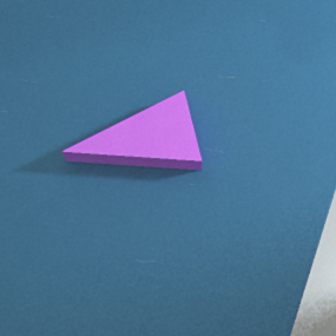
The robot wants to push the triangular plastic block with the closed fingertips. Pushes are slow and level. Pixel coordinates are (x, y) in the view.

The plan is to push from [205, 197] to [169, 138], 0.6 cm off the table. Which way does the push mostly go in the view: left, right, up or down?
up

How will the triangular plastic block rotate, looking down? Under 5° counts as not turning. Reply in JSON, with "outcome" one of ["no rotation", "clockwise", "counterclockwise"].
{"outcome": "counterclockwise"}
